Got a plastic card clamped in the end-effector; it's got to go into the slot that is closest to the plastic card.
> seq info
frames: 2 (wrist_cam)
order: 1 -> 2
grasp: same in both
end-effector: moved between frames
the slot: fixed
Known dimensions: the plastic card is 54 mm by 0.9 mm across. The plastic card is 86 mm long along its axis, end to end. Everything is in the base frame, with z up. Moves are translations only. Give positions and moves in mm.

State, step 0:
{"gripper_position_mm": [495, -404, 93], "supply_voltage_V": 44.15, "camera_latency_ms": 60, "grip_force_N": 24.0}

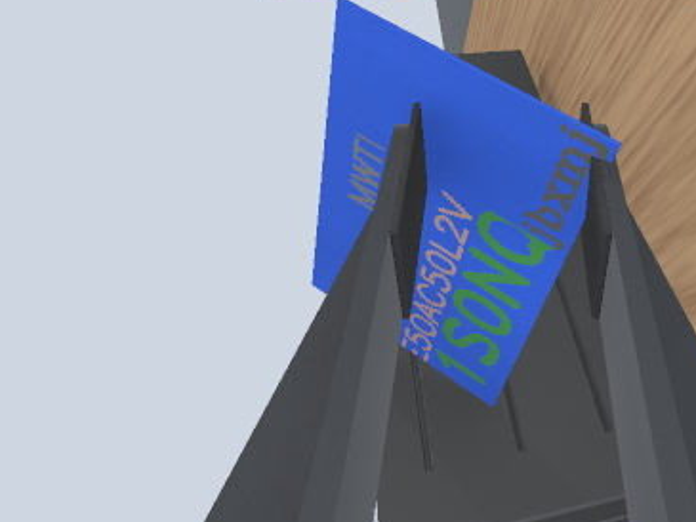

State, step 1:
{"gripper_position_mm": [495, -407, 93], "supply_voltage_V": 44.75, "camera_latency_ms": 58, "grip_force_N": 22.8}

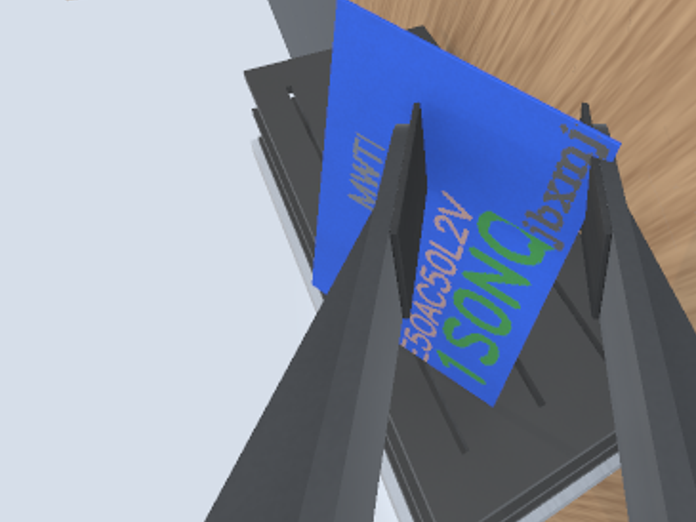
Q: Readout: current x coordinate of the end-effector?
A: 495
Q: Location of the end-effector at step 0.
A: [495, -404, 93]
